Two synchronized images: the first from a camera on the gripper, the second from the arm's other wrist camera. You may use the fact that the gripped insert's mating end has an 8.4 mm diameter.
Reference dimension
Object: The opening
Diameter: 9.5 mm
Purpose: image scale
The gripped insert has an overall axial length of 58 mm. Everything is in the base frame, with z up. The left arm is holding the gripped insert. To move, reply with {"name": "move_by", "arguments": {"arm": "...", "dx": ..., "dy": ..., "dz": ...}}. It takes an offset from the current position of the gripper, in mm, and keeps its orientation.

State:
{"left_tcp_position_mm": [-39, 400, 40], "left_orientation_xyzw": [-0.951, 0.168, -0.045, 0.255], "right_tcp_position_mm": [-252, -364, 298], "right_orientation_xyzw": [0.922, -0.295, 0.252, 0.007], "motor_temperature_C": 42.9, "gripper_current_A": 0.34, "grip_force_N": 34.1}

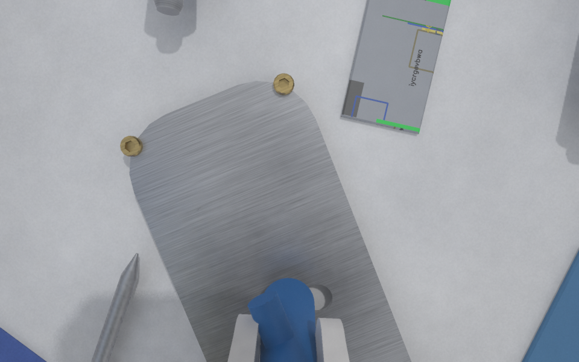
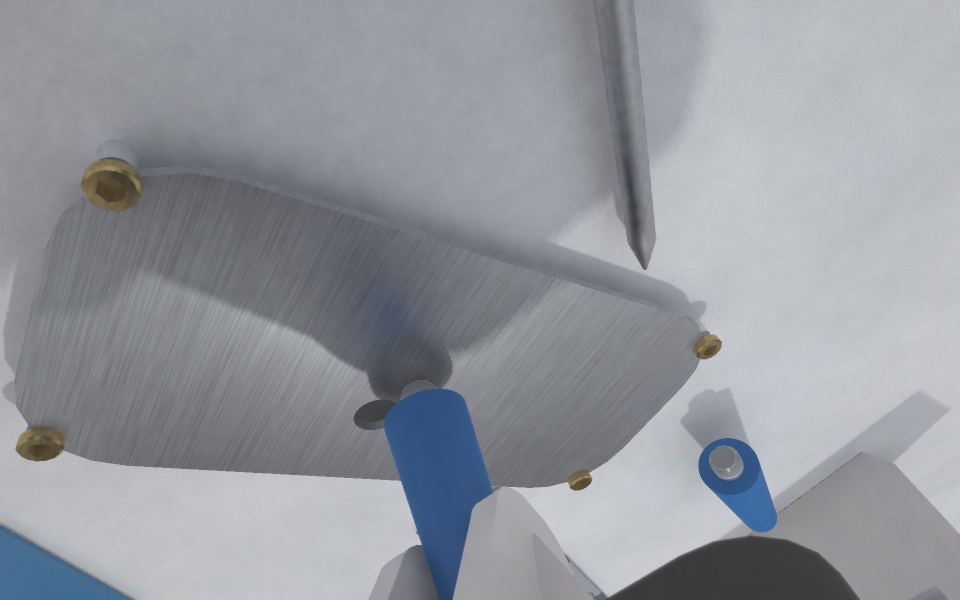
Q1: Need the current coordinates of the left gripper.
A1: [-39, 400, 40]
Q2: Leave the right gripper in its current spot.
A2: {"name": "move_by", "arguments": {"arm": "right", "dx": 0, "dy": 0, "dz": 0}}
